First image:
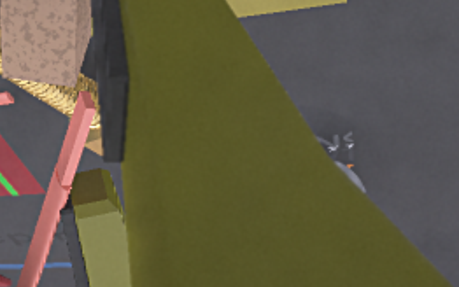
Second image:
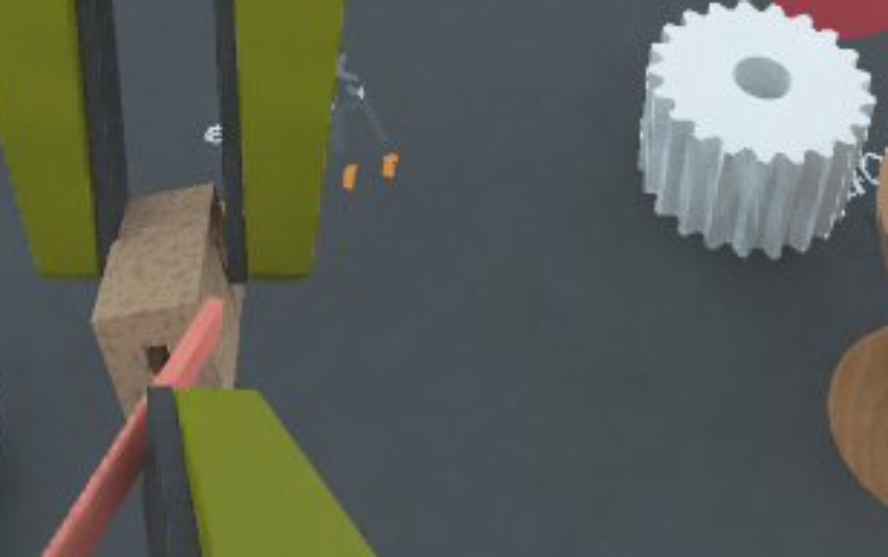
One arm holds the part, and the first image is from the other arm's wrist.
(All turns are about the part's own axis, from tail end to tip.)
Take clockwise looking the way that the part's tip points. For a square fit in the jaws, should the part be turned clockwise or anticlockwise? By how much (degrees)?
Anticlockwise, 4°
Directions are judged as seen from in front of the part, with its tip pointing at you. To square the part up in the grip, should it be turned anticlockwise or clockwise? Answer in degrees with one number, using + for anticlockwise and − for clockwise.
-4
